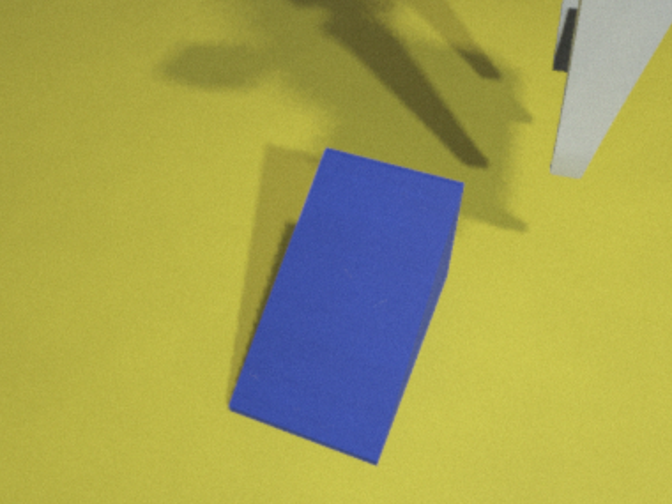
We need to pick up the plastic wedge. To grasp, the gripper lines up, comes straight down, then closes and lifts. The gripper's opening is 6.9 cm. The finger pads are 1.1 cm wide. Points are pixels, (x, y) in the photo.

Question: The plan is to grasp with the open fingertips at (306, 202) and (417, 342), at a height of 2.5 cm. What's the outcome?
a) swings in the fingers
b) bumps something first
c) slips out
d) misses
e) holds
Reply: c
